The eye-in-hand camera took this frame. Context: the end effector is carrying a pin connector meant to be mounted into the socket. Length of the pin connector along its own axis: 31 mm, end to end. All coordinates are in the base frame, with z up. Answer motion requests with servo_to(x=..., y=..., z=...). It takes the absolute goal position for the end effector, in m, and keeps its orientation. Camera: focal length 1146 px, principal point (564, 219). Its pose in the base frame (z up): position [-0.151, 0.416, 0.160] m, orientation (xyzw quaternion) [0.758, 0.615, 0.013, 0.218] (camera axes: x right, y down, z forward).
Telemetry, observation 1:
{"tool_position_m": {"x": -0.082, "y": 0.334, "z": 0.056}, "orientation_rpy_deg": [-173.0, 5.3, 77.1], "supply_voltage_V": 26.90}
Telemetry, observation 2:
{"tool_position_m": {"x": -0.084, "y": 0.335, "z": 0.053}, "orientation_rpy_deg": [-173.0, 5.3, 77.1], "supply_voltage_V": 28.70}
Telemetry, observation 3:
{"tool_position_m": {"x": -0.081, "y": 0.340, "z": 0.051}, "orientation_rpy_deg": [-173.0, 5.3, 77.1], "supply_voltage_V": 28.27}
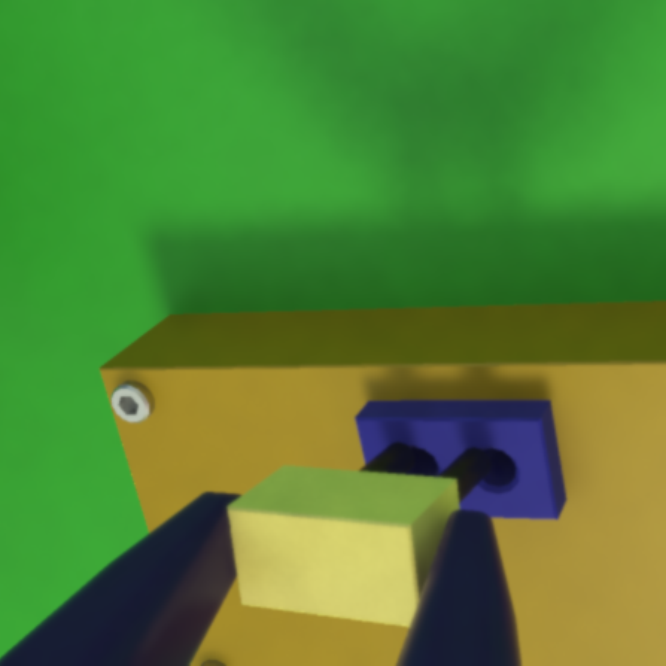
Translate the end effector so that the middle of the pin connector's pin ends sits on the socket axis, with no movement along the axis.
servo_to(x=-0.078, y=0.341, z=0.051)
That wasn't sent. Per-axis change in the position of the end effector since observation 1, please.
{"x": 0.001, "y": 0.006, "z": -0.005}
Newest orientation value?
[-173.0, 5.3, 77.1]
